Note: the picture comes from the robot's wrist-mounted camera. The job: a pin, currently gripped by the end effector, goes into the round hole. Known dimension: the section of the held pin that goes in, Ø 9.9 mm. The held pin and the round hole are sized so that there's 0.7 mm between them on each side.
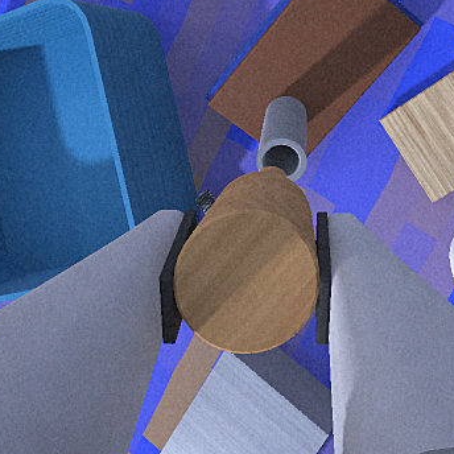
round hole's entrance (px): (281, 161)
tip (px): (271, 183)
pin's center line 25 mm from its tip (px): (267, 199)
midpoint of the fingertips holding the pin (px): (257, 238)
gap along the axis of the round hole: 14.2 mm
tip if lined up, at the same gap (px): (279, 182)
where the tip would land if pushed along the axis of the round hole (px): (274, 162)

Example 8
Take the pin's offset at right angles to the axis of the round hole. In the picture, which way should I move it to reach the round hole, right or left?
right

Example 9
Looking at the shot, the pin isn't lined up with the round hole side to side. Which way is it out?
Left

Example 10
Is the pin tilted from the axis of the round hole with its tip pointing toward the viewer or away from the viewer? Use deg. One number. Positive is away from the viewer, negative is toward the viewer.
17.8

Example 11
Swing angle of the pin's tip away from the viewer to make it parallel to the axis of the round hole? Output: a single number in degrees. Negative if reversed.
-17.8

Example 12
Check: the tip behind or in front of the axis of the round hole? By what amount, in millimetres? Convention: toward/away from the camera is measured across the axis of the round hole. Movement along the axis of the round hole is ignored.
0.4 mm behind

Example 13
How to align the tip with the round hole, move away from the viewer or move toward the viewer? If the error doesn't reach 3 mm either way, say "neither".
neither
